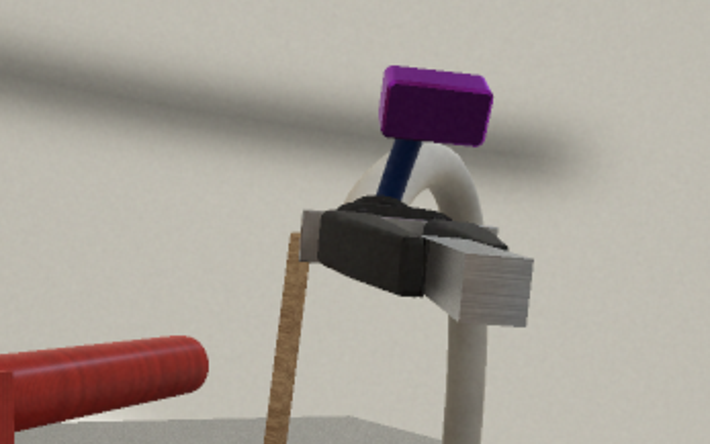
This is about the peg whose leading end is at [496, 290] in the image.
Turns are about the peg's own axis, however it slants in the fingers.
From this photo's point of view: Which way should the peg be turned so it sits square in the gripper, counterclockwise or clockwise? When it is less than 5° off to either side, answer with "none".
none
